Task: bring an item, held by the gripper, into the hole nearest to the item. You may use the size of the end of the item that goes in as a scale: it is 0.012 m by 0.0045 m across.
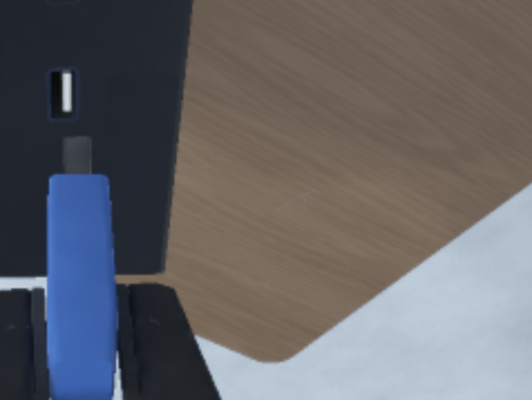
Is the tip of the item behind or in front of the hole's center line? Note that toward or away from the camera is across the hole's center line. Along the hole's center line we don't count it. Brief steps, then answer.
Tip at (76, 162), hole at (62, 95)
Gap along the axis ≈ 22.5 mm
Pushed straight in, it lands at (71, 82)
Its miss has a component of 12.3 px toward the viewer
Scale that way ≈ 3.91 px/mm
Offset = 12.3 / 3.91 = 3.1 mm
Final answer: In front
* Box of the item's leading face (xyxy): [64, 135, 90, 187]
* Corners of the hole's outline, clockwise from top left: (50, 71), (75, 70), (74, 118), (51, 118)
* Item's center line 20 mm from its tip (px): (79, 247)
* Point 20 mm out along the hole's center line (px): (67, 165)
